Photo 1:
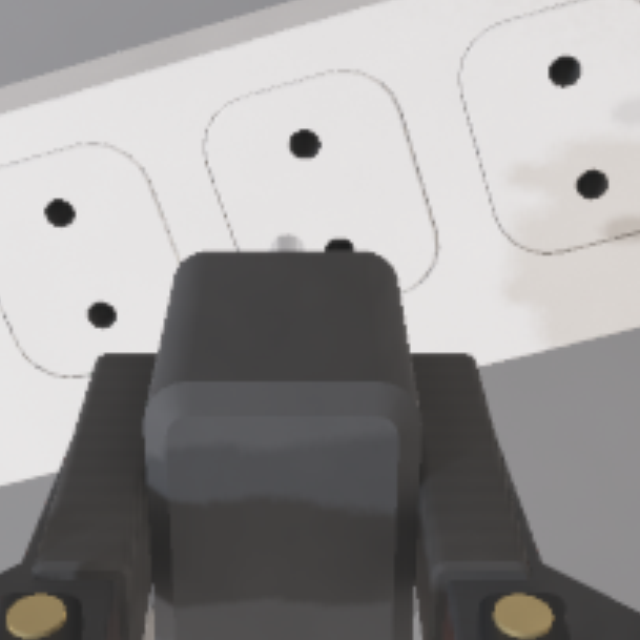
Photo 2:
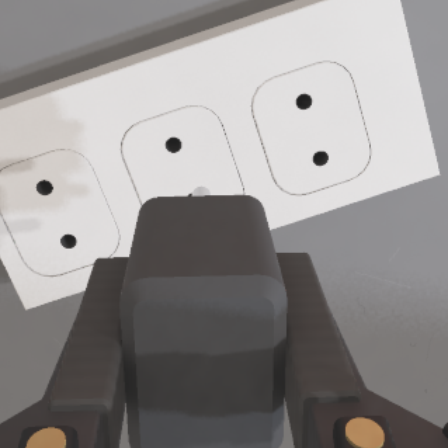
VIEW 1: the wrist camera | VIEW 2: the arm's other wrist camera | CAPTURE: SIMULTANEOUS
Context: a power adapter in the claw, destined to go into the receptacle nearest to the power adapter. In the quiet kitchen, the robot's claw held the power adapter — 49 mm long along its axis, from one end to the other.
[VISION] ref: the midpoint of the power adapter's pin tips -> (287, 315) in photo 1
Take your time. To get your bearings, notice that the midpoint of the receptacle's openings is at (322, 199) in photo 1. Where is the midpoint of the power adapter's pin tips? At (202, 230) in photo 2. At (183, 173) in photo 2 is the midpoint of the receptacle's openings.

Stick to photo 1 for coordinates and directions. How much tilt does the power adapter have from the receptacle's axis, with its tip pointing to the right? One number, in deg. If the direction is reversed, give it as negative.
-2
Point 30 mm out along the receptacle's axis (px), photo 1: (317, 282)
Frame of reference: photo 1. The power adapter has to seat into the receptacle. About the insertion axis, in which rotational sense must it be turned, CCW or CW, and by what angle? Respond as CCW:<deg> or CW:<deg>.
CCW:17
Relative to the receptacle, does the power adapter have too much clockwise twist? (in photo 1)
Yes.
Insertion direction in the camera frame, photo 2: [-0.06, -0.27, 0.96]
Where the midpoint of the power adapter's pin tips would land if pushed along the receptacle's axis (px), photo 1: (299, 202)
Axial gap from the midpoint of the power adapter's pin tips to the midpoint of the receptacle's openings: 38.6 mm
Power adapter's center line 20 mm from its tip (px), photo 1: (286, 394)
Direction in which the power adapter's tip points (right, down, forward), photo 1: [0.00, -0.37, 0.93]
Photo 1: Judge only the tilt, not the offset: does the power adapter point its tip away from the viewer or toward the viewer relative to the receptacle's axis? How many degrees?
0 degrees
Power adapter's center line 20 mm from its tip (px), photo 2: (203, 277)
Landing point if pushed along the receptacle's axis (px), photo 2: (196, 170)
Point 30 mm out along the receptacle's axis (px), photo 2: (185, 217)
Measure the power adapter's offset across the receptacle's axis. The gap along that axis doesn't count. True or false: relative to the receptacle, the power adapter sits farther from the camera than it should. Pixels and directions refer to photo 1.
True
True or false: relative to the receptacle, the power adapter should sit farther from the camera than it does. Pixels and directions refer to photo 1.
False
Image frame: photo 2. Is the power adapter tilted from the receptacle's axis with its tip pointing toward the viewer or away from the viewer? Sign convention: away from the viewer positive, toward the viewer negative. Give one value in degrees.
0
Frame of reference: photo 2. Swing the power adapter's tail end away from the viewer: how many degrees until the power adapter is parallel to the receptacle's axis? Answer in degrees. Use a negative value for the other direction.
0
